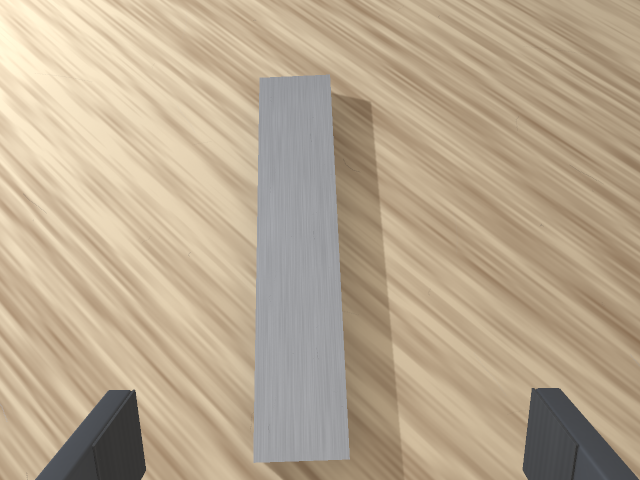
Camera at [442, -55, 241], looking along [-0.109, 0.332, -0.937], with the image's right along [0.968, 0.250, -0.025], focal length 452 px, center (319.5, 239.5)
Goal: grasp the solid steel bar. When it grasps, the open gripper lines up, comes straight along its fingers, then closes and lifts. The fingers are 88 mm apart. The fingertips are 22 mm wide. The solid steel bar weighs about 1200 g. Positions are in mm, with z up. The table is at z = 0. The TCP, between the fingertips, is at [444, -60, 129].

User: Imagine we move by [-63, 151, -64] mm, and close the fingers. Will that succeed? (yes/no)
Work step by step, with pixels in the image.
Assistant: Open fingertips: [192, 65] and [372, 61]
Their height above the table: 65 mm
Way in: clear.
Between the pads: nothing. They close 51 mm short of it.
Answer: no

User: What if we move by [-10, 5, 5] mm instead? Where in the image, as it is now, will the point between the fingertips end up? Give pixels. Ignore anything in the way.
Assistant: [295, 395]

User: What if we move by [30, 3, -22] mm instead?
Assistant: [441, 444]

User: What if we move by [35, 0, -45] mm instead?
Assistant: [442, 454]

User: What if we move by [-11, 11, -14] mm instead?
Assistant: [301, 373]

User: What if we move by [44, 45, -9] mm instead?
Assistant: [531, 298]

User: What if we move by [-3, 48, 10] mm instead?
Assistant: [368, 223]

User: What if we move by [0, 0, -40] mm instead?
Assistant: [332, 424]

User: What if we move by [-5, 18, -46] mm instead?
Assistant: [331, 362]
